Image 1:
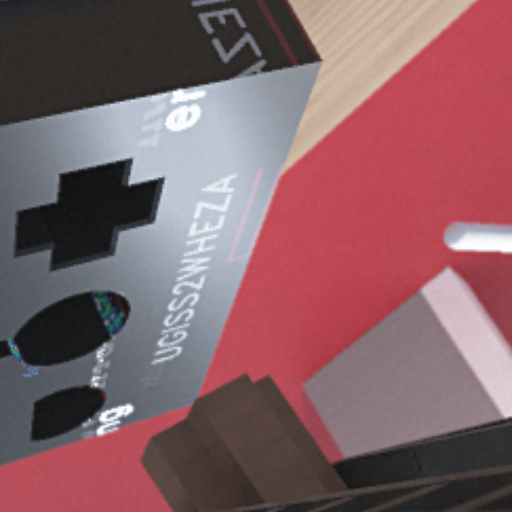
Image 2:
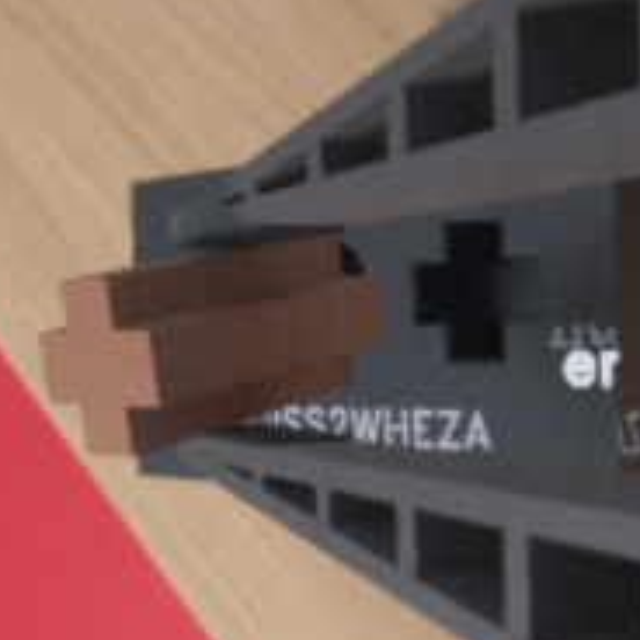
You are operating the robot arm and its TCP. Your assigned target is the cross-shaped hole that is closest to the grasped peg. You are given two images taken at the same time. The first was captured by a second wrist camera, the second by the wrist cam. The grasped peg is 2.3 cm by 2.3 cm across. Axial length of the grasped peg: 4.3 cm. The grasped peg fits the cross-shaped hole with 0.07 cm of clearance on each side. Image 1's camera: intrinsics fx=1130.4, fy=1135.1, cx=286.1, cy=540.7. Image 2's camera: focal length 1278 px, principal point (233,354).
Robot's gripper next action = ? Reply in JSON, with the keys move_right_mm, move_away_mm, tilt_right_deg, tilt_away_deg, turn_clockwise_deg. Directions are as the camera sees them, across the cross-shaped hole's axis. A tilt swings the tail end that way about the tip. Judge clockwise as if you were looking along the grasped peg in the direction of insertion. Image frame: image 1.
{"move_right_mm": -2.4, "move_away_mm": -3.0, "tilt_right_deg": -8, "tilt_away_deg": -7, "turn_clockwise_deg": 0}

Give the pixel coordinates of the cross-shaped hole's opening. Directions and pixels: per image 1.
(89,217)

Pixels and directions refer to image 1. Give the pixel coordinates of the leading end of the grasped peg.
(204,417)

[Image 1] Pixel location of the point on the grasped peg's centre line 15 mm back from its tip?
(256,494)

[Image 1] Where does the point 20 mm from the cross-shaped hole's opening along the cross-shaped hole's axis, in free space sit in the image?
(138,317)

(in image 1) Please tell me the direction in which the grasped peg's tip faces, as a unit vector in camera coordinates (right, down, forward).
[-0.56, -0.82, 0.11]

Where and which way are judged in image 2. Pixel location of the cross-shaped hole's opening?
(473,289)

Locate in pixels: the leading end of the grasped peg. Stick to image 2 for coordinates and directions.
(322,310)

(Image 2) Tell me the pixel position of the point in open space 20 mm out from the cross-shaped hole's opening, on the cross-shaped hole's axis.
(405,288)

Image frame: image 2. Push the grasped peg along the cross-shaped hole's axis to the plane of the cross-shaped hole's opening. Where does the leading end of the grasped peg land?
(464,309)

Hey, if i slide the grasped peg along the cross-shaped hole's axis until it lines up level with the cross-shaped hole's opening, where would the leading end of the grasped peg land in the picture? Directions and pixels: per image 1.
(106,220)
